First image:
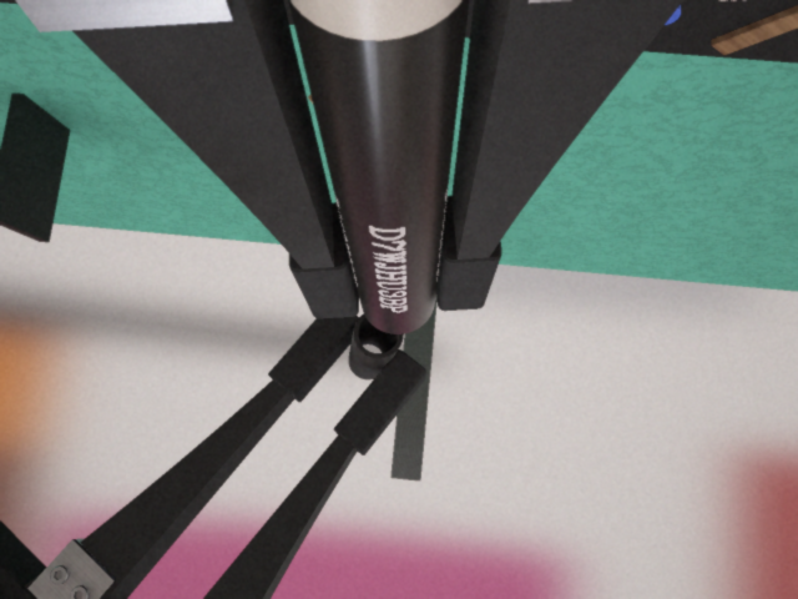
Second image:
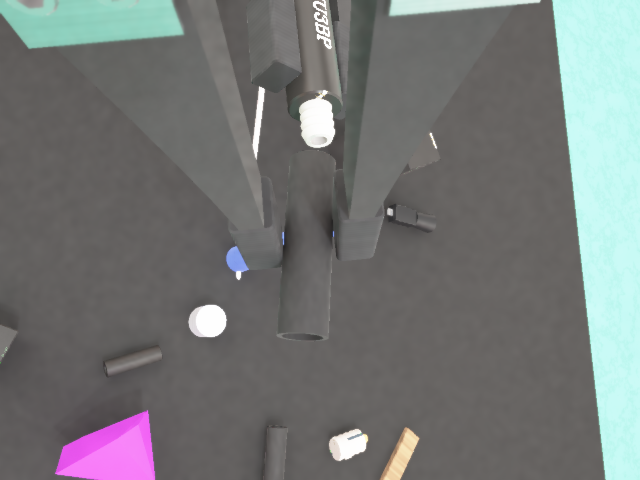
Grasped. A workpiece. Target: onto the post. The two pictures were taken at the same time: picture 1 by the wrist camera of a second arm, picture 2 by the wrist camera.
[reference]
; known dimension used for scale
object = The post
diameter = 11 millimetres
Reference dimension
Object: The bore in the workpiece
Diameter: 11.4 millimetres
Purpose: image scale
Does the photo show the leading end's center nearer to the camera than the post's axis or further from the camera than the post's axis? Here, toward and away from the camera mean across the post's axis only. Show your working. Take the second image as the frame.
The second image: leading end at (312, 161), post at (319, 140)
The first image: leading end at (378, 333), post at (398, 313)
Let g be the gap along the axis, d the offset away from the second image's camera, and s the offset to the right in the second image
s ≈ -2.7 mm
In the second image it looks 5.9 mm out along the axis: 0.86 g + 0.5 d = 5.9
In the first image it looks 5.2 mm out along the axis: 0.3 g - 0.69 d + 0.66 s = 5.2
Solving: g = 10.2 mm, d = -5.7 mm
Answer: Nearer

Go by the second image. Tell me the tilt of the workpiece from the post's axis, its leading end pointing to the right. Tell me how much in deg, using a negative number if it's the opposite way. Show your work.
Leading end at (312, 161)
50 mm back along its center line: (303, 322)
If it were straight, that would be at (330, 321)
The difference has a component of 26.8 px to the left
At about 3.63 px/mm, that's 26.8 / 3.63 = 7.4 mm
Its back end leans asin(7.4 / 50) = 9° that way, so its leading end points to the right
Answer: 9

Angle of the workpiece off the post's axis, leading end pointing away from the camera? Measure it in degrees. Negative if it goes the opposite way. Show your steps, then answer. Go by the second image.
Leading end at (312, 161)
50 mm back along its center line: (303, 322)
If it were straight, that would be at (330, 321)
The difference has a component of 0.4 px nearer to the camera
At about 0.68 px/mm, that's 0.4 / 0.68 = 0.6 mm
Its back end leans asin(0.6 / 50) = 1° that way, so its leading end points further from the camera
Answer: 1

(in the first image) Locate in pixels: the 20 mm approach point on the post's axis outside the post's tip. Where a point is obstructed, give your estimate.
(400, 333)

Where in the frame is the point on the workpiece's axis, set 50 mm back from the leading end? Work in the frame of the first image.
(368, 358)

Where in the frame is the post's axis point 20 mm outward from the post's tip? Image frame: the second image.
(325, 196)

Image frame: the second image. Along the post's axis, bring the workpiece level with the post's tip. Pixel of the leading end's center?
(309, 132)

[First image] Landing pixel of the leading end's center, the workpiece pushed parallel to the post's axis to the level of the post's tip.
(376, 323)
